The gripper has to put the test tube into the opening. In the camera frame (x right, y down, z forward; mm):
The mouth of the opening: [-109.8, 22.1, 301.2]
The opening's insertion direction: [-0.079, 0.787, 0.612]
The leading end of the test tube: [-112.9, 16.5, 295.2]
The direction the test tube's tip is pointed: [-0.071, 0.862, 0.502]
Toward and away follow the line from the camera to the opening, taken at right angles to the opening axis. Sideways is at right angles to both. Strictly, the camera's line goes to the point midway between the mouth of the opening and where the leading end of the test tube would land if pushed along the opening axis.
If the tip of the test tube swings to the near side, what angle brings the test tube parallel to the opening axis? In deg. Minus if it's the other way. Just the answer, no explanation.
-7
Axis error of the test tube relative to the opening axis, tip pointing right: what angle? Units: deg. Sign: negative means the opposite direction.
-3
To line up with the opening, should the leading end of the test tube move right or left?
Right
